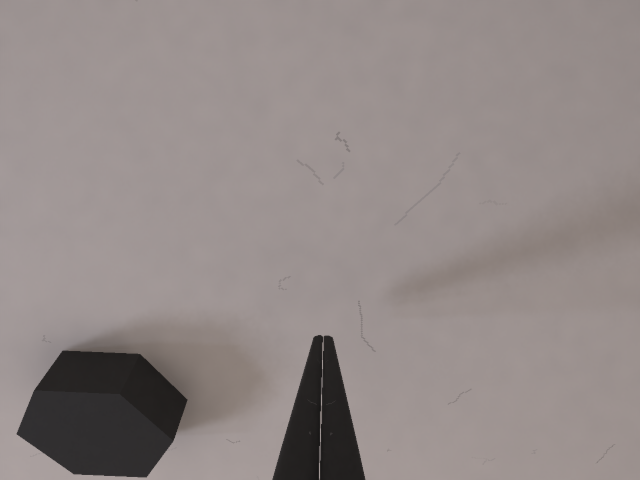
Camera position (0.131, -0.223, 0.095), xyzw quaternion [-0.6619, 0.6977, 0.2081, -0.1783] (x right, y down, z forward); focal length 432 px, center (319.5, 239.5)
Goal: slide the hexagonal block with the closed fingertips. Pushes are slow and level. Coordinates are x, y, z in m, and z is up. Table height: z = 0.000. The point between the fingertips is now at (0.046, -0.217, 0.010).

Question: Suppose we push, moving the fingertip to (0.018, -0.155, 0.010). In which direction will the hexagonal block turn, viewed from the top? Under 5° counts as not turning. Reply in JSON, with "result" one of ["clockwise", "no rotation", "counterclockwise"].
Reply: {"result": "no rotation"}

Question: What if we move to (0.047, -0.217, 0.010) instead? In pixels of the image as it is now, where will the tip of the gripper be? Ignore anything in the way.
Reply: (322, 338)
